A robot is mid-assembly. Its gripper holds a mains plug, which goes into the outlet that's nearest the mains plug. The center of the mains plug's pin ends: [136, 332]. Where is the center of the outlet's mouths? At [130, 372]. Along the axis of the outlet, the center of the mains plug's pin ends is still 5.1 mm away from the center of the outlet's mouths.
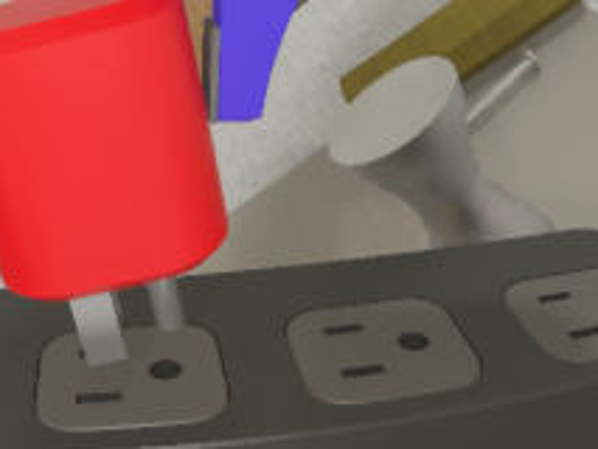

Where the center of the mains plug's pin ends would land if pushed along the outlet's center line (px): [138, 357]
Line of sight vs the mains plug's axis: 55 deg

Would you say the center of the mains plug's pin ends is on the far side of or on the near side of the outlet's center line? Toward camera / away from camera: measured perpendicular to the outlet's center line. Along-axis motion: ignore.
Far side
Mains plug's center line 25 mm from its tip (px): [102, 202]

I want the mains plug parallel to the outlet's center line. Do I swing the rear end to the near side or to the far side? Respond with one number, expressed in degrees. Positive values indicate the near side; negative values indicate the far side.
-2
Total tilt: 9 deg
